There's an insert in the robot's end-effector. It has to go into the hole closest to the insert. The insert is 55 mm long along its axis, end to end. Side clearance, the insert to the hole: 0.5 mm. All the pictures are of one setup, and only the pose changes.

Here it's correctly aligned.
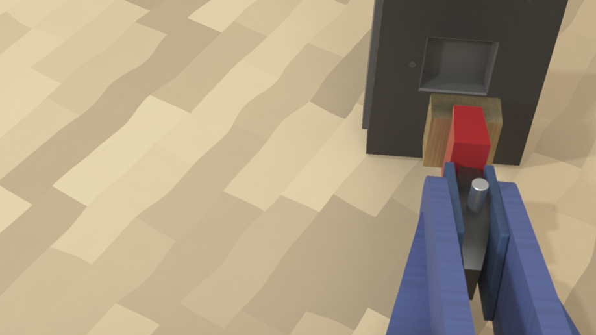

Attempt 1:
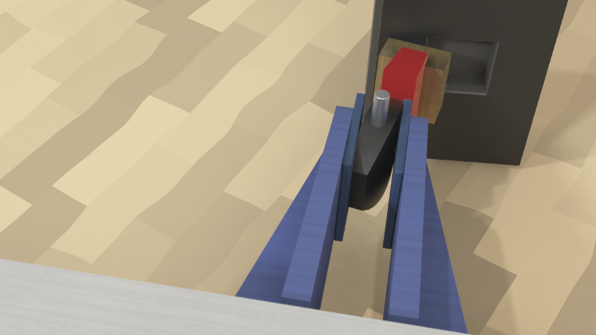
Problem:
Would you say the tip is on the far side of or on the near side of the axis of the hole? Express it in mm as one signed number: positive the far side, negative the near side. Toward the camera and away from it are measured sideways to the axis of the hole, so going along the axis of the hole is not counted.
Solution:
-3
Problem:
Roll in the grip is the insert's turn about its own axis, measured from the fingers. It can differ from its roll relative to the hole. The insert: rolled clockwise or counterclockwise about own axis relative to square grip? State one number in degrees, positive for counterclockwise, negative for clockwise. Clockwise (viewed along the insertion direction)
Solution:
0
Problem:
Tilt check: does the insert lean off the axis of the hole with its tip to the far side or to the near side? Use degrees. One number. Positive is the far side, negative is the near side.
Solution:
+9
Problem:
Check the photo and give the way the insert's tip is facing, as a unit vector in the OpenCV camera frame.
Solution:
[0.36, -0.60, 0.71]

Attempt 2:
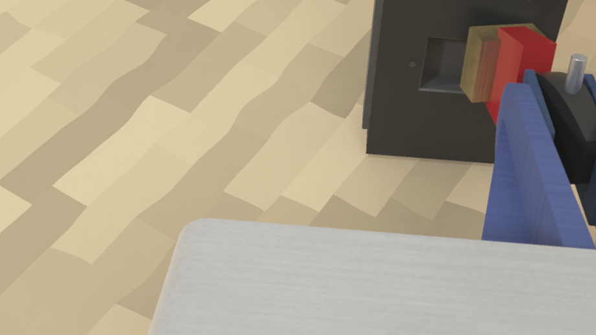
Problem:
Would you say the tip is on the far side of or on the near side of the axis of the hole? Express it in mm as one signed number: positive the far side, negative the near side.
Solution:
-7
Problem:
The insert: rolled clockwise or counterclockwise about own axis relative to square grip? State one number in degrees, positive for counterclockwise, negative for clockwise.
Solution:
0
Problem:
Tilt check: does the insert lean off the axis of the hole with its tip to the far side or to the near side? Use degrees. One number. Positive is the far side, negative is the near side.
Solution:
+10
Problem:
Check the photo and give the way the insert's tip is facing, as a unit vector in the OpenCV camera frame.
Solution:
[-0.20, -0.55, 0.81]

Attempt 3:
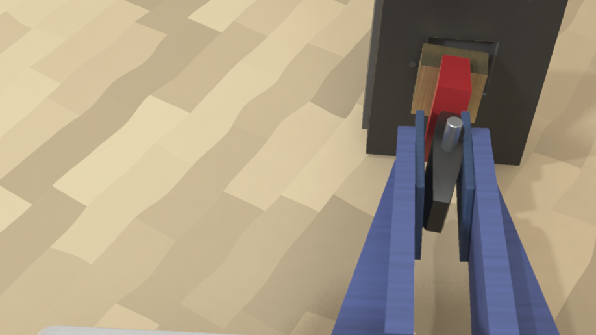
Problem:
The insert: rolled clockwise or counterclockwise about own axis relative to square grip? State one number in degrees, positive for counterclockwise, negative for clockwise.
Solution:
-7
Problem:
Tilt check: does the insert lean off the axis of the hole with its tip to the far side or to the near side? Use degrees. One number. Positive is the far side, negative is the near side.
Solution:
+1
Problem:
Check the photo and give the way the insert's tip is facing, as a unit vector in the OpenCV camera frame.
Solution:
[0.18, -0.72, 0.67]

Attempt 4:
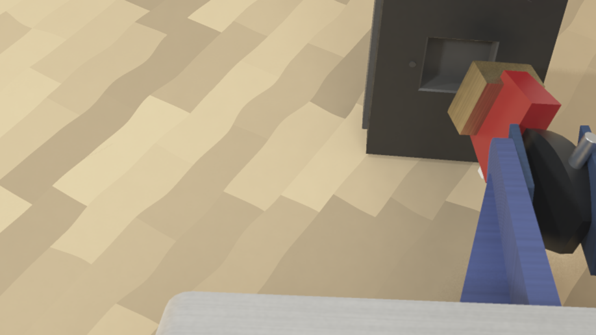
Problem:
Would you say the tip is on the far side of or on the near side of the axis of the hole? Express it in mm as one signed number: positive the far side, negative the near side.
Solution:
-1
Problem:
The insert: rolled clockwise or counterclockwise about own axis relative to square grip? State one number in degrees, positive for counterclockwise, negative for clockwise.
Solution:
-19
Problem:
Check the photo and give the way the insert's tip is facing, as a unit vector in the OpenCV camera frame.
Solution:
[-0.24, -0.71, 0.66]

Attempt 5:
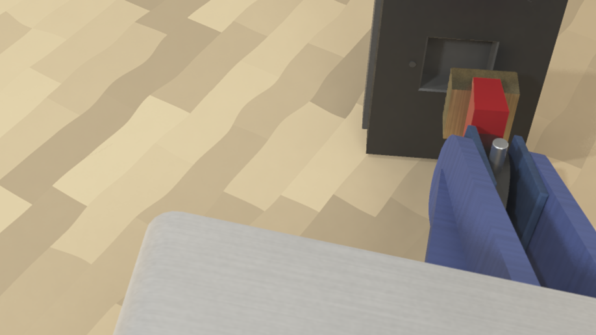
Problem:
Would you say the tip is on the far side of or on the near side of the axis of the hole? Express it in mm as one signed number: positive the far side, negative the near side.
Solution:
+5
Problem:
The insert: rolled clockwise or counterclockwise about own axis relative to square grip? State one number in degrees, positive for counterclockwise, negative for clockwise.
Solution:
+11
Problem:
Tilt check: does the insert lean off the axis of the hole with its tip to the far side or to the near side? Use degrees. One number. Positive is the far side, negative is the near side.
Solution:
+2
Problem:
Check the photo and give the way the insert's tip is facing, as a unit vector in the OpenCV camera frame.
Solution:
[0.10, -0.71, 0.70]

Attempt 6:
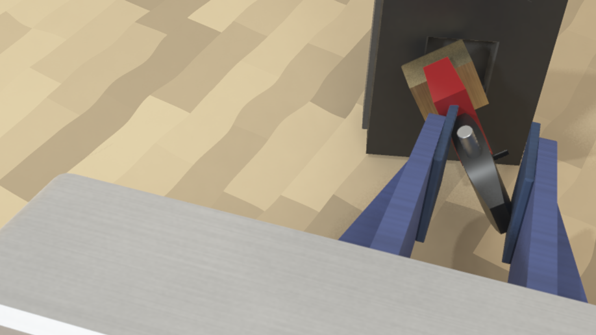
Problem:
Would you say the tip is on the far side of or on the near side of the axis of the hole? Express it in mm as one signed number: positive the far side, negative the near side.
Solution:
-1
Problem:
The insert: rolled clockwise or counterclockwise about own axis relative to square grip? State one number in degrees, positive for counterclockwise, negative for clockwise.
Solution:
+25
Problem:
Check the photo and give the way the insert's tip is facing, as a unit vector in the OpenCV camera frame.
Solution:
[-0.16, -0.72, 0.67]

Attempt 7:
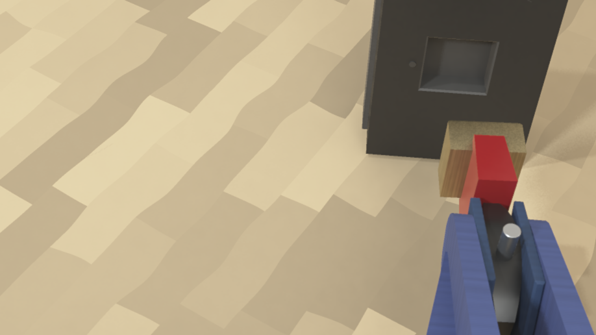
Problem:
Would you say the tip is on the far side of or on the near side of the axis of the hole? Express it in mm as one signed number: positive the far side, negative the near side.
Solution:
-6
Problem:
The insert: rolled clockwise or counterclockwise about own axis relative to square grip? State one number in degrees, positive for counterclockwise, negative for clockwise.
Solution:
0
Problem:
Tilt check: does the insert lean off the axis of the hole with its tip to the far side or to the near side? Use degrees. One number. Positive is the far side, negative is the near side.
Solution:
-3
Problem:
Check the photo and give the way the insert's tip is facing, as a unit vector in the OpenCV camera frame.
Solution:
[0.05, -0.76, 0.65]
